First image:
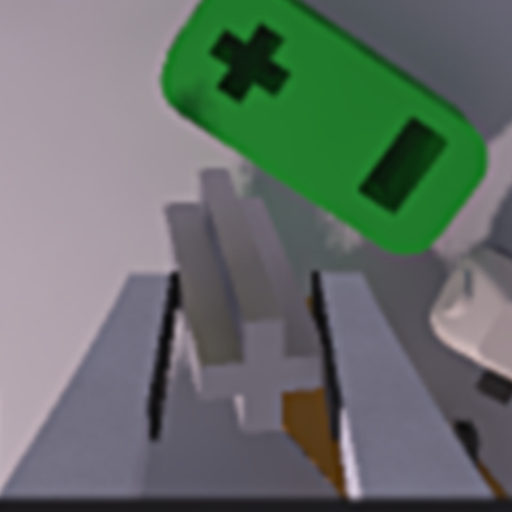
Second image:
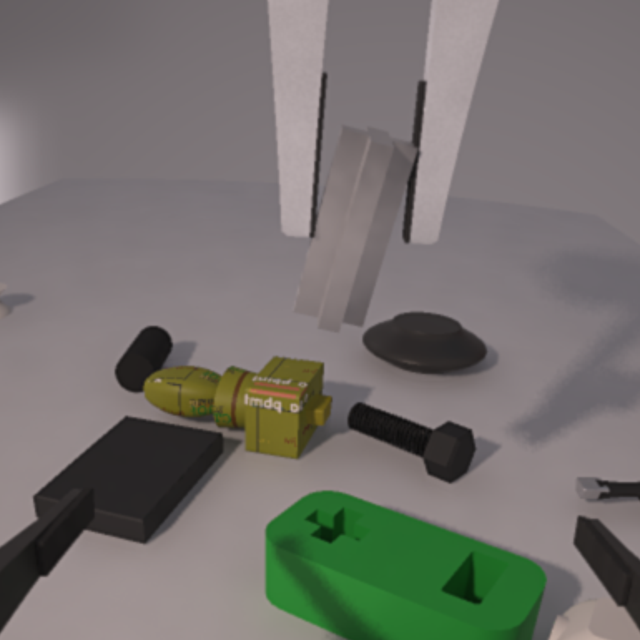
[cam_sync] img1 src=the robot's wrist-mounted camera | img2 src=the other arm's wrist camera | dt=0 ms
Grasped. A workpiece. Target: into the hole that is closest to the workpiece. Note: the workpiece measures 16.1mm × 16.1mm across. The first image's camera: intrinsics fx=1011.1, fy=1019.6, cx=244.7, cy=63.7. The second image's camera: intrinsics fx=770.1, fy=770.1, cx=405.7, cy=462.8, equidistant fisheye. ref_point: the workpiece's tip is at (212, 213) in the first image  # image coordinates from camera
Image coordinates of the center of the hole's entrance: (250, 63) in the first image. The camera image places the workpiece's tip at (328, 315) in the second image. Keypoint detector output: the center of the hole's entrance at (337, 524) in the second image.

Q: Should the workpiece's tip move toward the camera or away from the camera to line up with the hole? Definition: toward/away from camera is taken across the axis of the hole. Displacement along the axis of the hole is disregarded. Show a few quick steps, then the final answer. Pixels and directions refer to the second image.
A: The second image: leading end at (328, 315), hole at (337, 524)
The first image: leading end at (212, 213), hole at (250, 63)
Let g be the gap along the axis, d the offset away from the second image's camera, and s the offset to the right in the second image
s ≈ -5.7 mm
In the second image it looks 47.2 mm out along the axis: 0.84 g + 0.55 d + 0.01 s = 47.2
In the first image it looks 24.1 mm out along the axis: 0.21 g - 0.97 d + 0.09 s = 24.1
Solving: g = 63.8 mm, d = -11.6 mm
So: Away
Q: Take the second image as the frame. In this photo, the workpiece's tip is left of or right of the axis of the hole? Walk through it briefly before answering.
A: Leading end at (328, 315), hole at (337, 524)
Gap along the axis ≈ 63.8 mm
Pushed straight in, it lands at (315, 546)
Its miss has a component of 21.1 px left
Scale that way ≈ 3.67 px/mm
Offset = 21.1 / 3.67 = 5.7 mm
So: Left
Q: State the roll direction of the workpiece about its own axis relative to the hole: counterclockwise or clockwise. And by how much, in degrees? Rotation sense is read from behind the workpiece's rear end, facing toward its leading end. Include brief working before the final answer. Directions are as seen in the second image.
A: Across its leading end, its midline runs from (293, 308) to (362, 322)
Matched to the hole, that would run from (300, 301) to (357, 330)
So it's rolled about 34° counterclockwise
So: Counterclockwise, 34°
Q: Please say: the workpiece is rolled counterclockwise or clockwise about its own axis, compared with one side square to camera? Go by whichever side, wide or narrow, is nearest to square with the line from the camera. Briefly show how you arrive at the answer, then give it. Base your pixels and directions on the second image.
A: Across its leading end, its midline runs from (293, 308) to (362, 322)
Square to the camera, that would run from (294, 306) to (362, 324)
So it's rolled about 7° counterclockwise
So: Counterclockwise
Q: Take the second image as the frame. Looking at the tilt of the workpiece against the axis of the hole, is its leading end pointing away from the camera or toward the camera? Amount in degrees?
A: Away, 7°
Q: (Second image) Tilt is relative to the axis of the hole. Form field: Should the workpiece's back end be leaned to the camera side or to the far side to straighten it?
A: The back end should be leaned 7° to the far side.
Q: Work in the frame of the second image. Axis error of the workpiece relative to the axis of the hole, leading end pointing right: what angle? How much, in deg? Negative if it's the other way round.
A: -11
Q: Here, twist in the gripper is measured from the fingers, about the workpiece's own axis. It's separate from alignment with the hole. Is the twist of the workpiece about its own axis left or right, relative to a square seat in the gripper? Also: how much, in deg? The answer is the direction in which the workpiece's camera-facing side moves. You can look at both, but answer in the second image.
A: Left, 1°
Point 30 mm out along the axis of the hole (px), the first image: (251, 96)
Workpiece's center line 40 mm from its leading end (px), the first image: (259, 363)
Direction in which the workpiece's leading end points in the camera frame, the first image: [-0.18, -0.33, 0.93]
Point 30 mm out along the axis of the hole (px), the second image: (344, 427)
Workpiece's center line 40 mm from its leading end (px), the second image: (375, 149)
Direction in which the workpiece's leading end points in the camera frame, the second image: [-0.29, 0.79, 0.54]
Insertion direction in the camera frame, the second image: [-0.10, 0.88, 0.47]
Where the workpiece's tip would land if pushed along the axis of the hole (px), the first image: (221, 111)
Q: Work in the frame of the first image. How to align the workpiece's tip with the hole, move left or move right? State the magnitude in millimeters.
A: Right, 6.5 mm
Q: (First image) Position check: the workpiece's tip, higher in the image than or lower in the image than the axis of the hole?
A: Lower
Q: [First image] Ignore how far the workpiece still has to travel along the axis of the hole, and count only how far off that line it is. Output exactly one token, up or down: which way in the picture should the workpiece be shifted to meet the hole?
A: up
